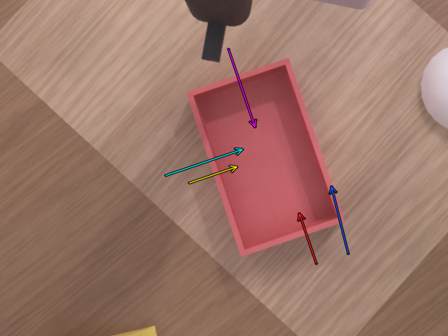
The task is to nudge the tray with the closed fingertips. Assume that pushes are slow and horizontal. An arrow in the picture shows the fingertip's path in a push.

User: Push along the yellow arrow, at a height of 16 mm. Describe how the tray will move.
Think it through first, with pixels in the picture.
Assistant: The push goes from (189, 183) to (236, 166).
In the picture, it goes mostly right.
The center of mass is at (264, 156).
The push's line passes through the center of mass.
Pushing right, through the center of mass, slides it with almost no turn.
Answer: It slides along with almost no turn.
